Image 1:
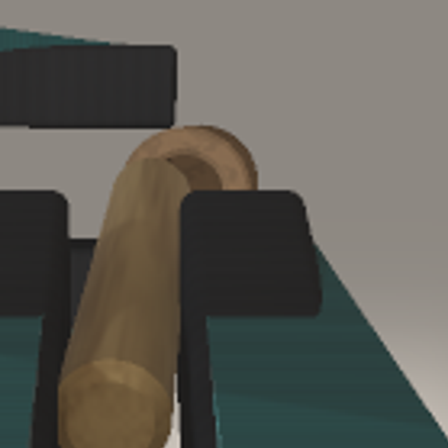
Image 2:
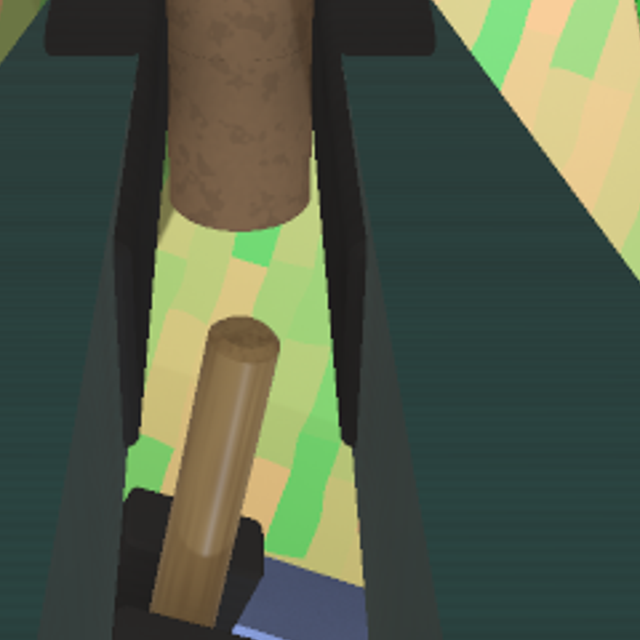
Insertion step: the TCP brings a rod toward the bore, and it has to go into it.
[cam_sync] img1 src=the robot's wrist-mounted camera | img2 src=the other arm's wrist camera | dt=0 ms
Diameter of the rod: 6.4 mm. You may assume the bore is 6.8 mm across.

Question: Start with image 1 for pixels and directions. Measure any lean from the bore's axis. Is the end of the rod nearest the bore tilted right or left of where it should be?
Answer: left
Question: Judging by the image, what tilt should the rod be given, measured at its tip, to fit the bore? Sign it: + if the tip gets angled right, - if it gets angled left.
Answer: 3°
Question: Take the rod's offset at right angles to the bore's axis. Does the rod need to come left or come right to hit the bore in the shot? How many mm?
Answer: Right, 2 mm
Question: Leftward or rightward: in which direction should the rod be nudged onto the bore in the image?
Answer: Rightward
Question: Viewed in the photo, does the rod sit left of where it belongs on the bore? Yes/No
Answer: Yes
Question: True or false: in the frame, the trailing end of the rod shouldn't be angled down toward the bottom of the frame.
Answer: True
